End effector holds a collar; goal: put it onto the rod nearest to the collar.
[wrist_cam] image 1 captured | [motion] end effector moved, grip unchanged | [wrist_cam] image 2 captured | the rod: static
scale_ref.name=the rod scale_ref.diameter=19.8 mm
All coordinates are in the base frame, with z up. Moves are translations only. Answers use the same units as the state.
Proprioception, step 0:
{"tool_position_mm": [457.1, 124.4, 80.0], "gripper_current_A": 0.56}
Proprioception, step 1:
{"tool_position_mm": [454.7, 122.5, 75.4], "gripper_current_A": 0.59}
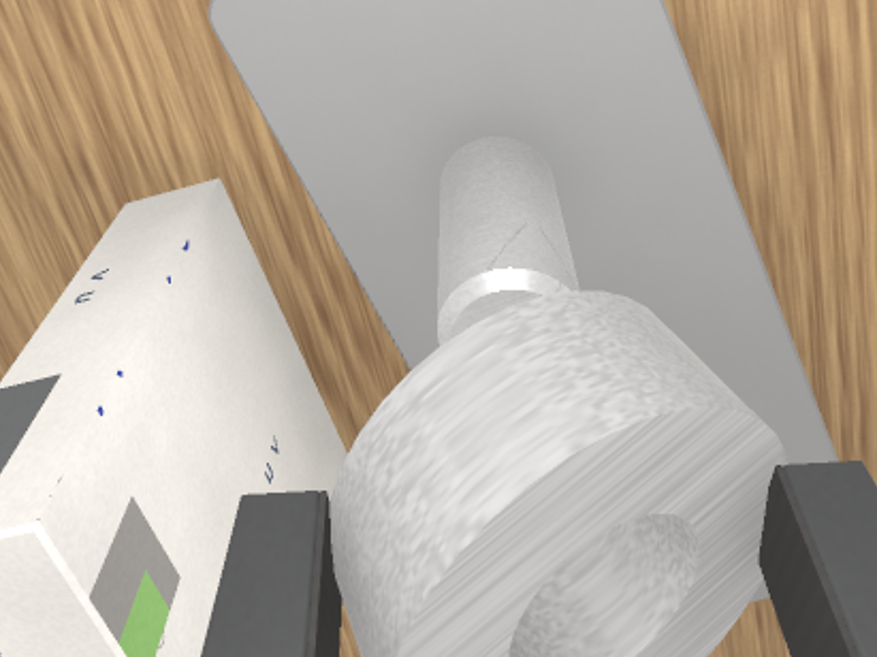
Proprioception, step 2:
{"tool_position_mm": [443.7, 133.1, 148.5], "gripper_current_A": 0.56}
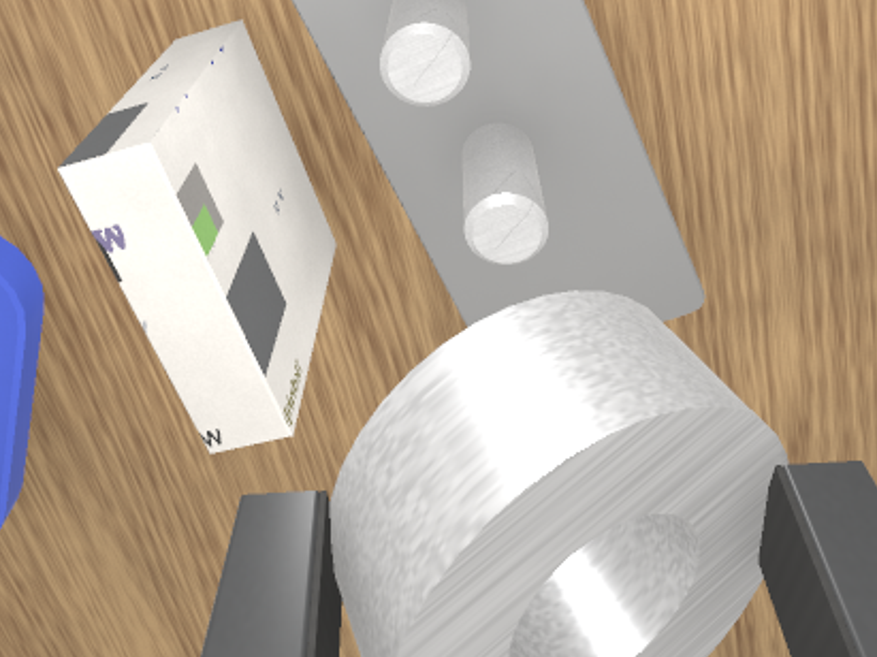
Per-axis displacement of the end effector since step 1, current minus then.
[-11.0, 10.6, 73.1]
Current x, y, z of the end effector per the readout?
[443.7, 133.1, 148.5]
